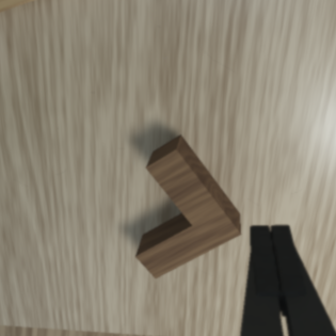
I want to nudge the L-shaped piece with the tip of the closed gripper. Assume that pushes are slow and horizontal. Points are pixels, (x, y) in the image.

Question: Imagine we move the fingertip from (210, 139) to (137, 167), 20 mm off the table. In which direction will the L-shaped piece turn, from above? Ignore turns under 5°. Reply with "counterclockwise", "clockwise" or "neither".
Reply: counterclockwise

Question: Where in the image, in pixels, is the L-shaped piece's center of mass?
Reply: (188, 212)

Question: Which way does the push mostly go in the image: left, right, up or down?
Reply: left
